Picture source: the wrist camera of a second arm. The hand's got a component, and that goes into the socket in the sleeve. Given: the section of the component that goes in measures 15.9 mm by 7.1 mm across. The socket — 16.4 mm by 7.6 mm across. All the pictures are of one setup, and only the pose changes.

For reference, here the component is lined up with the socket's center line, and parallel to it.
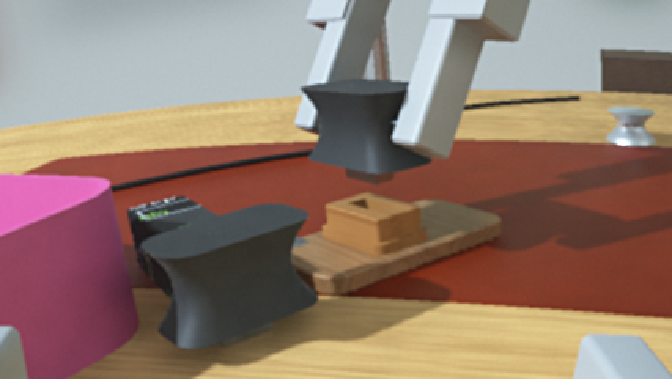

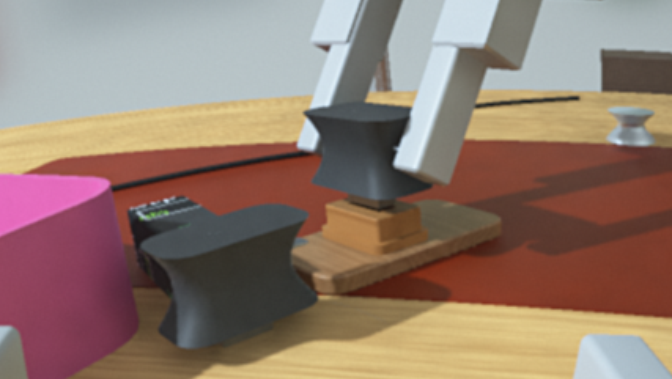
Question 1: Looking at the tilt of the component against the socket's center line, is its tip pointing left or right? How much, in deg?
0 degrees
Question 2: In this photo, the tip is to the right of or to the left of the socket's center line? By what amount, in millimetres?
0 mm
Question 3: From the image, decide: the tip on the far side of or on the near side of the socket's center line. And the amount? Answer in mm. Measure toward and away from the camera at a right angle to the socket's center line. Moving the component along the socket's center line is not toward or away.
0 mm
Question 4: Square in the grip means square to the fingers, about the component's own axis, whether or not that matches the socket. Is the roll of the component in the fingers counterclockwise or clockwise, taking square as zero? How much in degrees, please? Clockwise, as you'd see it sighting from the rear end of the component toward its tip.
0 degrees
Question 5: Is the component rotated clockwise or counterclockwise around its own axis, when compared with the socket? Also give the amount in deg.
0 degrees
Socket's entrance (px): (372, 204)
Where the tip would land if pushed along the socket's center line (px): (372, 204)

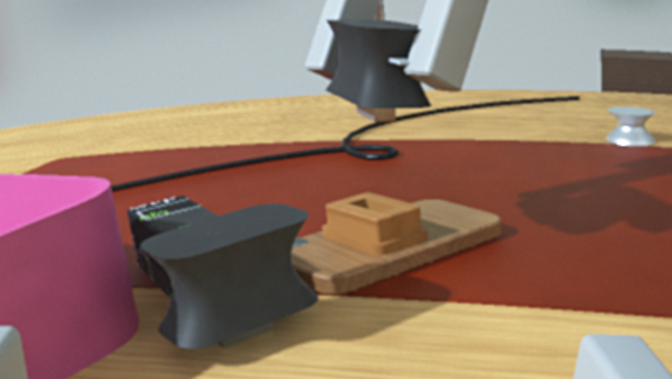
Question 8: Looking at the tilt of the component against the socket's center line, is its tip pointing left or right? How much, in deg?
Left, 7 degrees
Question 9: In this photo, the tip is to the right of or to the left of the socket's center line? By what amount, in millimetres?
Right, 4 mm
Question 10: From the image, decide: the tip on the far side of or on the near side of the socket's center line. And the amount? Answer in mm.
Far side, 5 mm
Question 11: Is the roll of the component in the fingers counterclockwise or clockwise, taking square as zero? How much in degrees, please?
Clockwise, 18 degrees
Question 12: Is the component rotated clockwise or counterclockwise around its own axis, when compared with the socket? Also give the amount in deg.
Clockwise, 18 degrees
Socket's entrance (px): (372, 204)
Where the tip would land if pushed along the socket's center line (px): (382, 200)

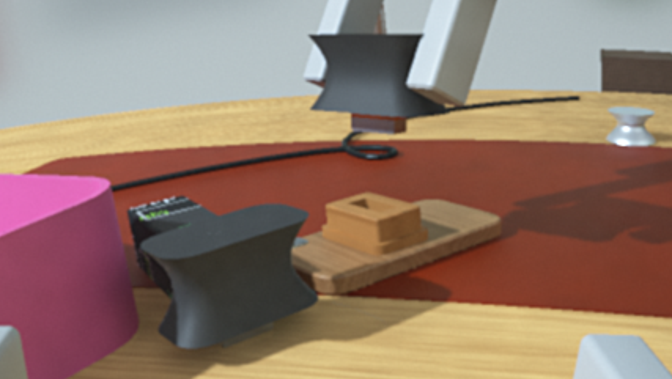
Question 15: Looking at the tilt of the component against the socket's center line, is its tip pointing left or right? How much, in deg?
Left, 5 degrees
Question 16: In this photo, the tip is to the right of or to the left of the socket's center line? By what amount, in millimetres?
Right, 4 mm
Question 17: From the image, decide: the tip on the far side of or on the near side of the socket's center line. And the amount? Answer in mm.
Near side, 6 mm
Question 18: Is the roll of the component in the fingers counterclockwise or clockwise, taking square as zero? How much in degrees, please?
Counterclockwise, 15 degrees
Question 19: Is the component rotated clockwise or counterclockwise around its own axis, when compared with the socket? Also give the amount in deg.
Counterclockwise, 15 degrees
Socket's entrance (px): (372, 204)
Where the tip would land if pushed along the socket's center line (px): (385, 209)

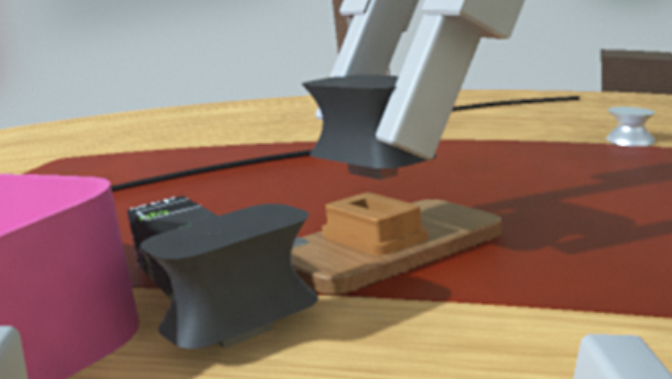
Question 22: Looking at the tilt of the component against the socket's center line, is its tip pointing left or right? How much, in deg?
0 degrees
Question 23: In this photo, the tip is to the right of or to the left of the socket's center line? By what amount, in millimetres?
Right, 1 mm
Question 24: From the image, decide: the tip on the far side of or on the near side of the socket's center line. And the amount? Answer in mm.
Near side, 2 mm
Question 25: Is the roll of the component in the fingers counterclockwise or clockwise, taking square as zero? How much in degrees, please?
Counterclockwise, 18 degrees
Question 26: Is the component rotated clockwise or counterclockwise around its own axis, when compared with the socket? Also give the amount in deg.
Counterclockwise, 3 degrees
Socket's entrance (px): (372, 204)
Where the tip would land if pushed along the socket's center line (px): (375, 206)

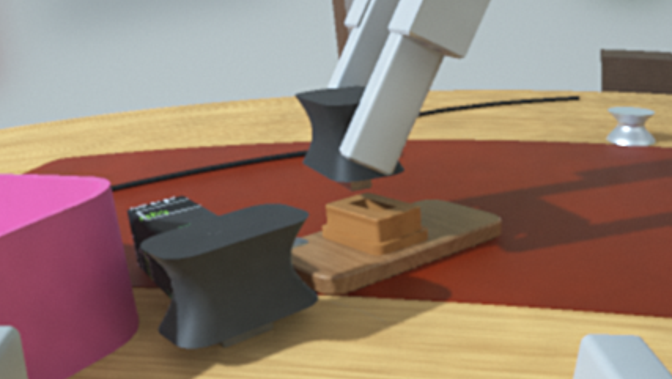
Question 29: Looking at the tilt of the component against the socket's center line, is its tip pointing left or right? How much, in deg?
0 degrees
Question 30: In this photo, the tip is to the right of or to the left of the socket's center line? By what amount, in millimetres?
Left, 6 mm
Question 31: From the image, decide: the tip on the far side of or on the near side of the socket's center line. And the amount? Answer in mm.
Far side, 6 mm
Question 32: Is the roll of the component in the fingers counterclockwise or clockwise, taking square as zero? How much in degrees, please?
Counterclockwise, 9 degrees
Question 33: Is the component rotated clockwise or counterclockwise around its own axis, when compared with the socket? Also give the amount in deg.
Clockwise, 17 degrees
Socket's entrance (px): (372, 204)
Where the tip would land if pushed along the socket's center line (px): (354, 201)

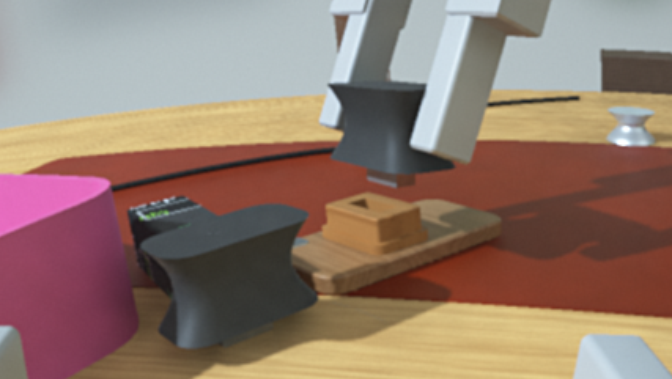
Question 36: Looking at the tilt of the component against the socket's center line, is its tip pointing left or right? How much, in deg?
Left, 4 degrees
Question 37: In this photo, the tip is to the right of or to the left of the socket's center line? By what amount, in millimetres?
Right, 7 mm
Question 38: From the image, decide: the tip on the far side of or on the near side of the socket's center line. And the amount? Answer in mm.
Near side, 10 mm
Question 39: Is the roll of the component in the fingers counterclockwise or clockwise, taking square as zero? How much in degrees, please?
Counterclockwise, 1 degree
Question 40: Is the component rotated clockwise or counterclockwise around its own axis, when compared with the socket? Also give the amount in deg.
Clockwise, 5 degrees
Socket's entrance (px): (372, 204)
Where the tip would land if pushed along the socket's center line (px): (393, 212)

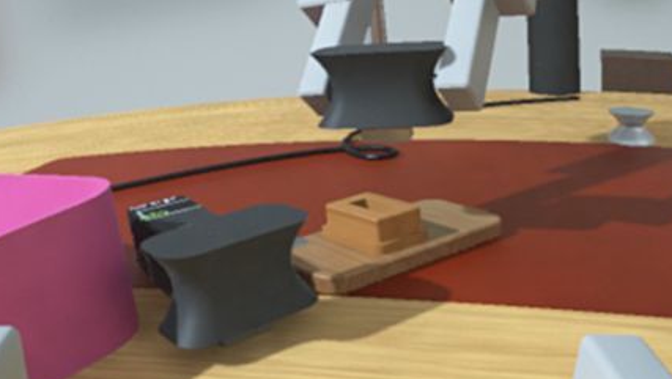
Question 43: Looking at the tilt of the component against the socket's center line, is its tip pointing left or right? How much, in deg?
0 degrees
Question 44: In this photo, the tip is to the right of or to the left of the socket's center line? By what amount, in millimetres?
Right, 7 mm
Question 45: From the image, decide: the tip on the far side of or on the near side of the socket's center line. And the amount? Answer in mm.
Far side, 5 mm
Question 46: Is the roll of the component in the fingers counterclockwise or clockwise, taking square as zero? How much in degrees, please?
Counterclockwise, 17 degrees
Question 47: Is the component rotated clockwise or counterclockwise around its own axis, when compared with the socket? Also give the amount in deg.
Counterclockwise, 40 degrees
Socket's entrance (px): (372, 204)
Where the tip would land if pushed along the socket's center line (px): (392, 199)
